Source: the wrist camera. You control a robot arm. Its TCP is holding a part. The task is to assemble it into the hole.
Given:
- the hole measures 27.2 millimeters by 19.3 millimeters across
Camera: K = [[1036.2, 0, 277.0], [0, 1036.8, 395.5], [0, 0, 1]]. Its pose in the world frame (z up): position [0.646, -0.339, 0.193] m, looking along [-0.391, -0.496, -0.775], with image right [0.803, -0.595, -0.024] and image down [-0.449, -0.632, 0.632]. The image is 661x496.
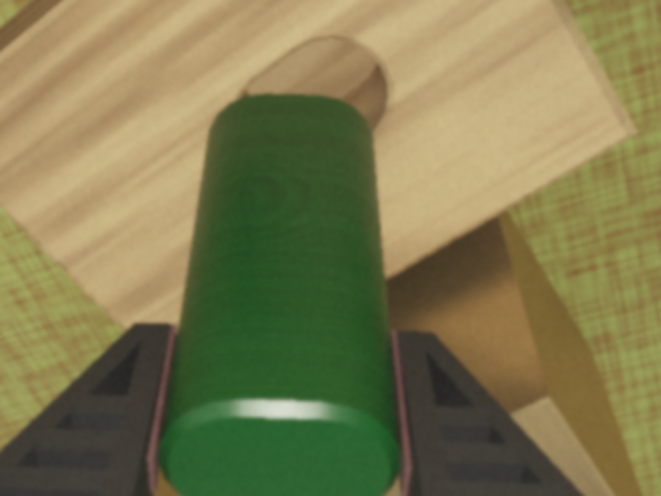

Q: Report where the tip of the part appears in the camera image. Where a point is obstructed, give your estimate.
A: (290, 145)
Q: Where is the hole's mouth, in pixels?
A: (310, 112)
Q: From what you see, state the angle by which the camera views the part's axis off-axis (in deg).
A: 29 degrees
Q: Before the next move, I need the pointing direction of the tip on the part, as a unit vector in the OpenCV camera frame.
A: [0.03, -0.68, 0.73]
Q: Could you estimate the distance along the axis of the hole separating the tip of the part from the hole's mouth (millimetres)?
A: 11 mm
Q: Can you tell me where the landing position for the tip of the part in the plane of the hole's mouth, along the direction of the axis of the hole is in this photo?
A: (291, 115)
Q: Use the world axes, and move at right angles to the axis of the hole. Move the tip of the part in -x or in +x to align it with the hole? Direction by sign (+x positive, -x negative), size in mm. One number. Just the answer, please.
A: 3
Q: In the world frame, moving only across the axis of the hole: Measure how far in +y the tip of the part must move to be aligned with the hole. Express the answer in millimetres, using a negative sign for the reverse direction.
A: -1
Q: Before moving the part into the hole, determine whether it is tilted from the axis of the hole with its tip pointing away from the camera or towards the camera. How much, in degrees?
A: Towards, 4 degrees
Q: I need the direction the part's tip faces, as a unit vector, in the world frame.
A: [0.04, 0.05, -1.00]
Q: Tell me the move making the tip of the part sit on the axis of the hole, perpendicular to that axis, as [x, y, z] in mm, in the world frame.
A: [3.0, -1.4, 0.0]
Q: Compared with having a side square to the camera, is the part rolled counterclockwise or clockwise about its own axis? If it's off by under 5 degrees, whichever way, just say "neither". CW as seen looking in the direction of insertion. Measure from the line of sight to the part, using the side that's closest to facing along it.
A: neither
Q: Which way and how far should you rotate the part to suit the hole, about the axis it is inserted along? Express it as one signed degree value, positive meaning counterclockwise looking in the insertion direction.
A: +38°
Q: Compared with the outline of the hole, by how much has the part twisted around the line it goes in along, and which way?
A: Clockwise, 38°.
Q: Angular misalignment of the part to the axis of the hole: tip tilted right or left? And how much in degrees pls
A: 0 degrees
